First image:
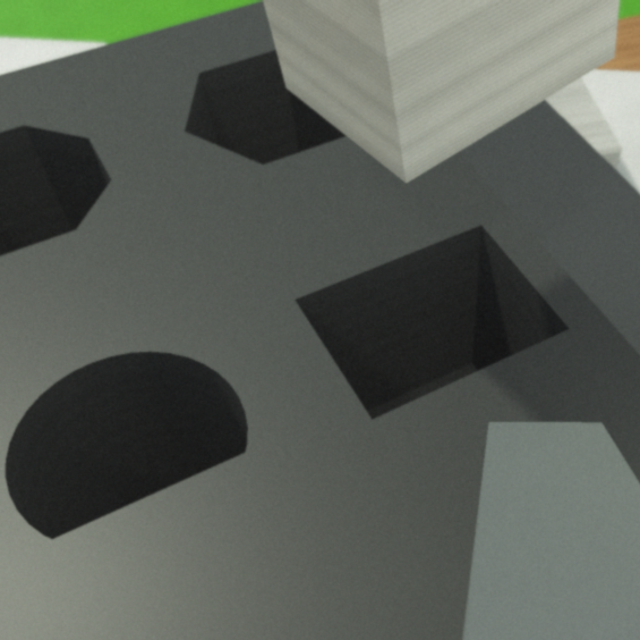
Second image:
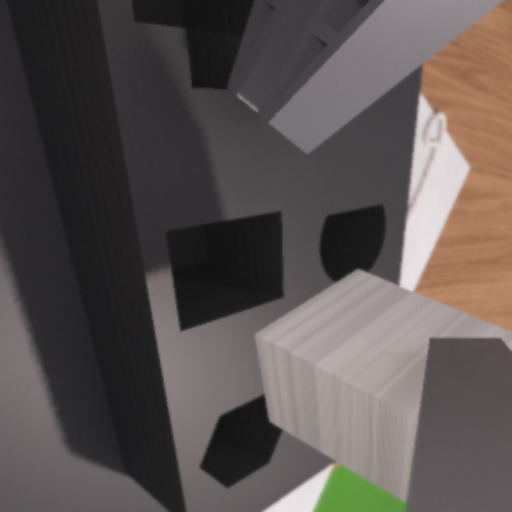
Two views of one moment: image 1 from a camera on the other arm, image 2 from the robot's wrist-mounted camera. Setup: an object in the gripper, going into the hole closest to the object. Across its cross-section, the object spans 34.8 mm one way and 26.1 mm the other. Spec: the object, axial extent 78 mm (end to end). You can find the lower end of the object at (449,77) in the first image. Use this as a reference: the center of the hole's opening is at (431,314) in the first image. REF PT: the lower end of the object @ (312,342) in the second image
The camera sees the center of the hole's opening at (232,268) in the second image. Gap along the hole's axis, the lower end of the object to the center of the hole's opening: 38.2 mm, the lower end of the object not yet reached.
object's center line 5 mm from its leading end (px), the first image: (446,42)
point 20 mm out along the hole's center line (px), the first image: (431,222)
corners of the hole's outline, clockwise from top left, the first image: (294,299), (481,224), (569,328), (372,419)
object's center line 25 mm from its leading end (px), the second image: (395,384)
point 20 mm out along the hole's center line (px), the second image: (280,291)
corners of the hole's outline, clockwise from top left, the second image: (165,231), (281,210), (283,297), (180,331)
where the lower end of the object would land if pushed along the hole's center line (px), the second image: (216,292)
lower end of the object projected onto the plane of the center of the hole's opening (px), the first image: (445,278)
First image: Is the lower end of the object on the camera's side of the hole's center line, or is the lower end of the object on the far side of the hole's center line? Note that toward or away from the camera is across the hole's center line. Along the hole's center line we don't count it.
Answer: far side
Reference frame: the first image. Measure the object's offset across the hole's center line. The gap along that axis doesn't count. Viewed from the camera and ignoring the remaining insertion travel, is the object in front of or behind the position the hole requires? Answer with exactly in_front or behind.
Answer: behind
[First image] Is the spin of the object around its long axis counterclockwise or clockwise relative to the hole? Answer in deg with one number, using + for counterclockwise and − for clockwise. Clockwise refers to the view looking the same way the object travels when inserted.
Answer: 9.0
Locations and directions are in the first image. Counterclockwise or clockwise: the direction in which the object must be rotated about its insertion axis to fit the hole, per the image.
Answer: clockwise
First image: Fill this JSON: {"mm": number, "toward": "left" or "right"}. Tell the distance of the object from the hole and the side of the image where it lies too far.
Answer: {"mm": 2.3, "toward": "right"}
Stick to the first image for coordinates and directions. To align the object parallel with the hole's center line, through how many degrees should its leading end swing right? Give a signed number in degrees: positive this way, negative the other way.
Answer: -5.6
